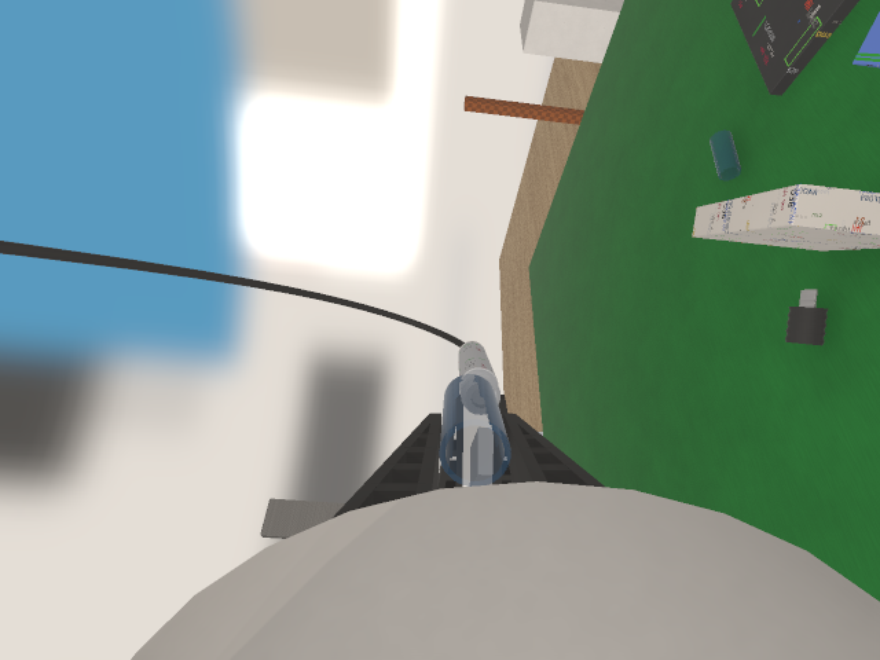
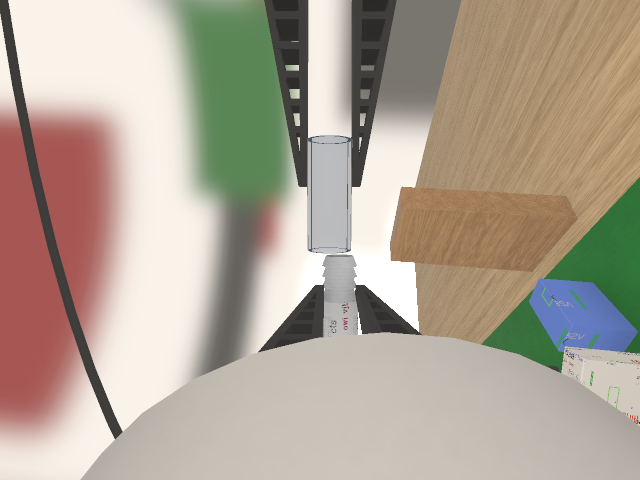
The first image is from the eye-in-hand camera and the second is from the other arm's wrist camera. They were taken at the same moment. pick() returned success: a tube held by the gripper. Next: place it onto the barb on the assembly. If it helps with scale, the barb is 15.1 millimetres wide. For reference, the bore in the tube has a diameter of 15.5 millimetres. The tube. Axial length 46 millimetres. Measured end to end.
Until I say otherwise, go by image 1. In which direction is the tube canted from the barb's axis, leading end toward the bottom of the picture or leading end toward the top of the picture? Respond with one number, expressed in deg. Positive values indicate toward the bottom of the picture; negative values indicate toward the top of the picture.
-3

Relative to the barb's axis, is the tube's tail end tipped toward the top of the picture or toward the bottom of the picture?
Down

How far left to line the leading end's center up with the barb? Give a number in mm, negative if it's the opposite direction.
-4

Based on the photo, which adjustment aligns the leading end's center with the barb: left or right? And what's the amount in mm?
4 mm right
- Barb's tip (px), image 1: (481, 398)
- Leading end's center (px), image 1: (469, 398)
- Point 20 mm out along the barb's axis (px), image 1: (484, 413)
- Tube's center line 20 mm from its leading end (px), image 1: (471, 418)
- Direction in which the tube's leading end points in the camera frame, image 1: [0.01, -0.15, 0.99]
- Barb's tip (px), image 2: (339, 255)
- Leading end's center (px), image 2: (329, 250)
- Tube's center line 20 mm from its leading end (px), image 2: (329, 203)
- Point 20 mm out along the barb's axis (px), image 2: (339, 208)
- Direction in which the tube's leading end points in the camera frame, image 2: [0.00, 0.99, 0.10]
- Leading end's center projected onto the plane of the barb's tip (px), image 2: (329, 255)
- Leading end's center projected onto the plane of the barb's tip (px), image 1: (469, 397)
